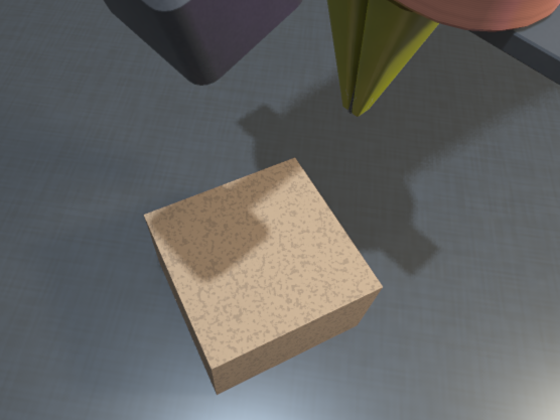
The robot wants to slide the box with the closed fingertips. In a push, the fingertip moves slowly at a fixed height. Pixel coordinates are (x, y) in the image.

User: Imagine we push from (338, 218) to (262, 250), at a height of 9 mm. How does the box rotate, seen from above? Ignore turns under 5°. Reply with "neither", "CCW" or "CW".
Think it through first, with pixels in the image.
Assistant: In the image, it goes mostly left.
The center of mass is at (256, 273). Projected to the push's height, it's at (255, 286).
The push's line passes above the center of mass.
Pushing left, above the center of mass, turns it counterclockwise.
Answer: CCW
